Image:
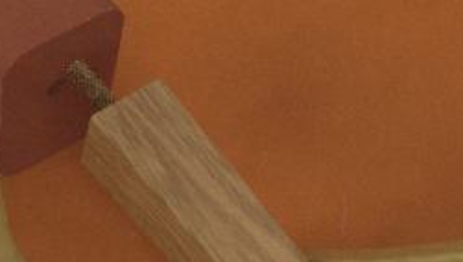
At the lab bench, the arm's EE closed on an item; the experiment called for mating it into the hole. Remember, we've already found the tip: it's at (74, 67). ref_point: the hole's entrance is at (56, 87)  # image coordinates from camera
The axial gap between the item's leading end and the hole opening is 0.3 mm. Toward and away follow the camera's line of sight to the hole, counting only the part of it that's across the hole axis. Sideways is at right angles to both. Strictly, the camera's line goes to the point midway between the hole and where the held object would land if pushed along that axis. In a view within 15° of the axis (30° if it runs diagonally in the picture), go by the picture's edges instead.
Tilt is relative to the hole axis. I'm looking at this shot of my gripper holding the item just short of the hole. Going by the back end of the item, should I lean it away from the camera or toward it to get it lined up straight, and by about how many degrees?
Toward the camera, 3°
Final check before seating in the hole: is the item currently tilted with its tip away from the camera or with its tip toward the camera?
It is tilted with its tip 3° toward the camera.
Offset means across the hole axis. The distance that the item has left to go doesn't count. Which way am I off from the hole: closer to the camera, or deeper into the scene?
Closer to the camera.
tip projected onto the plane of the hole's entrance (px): (74, 66)
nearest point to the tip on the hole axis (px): (57, 88)
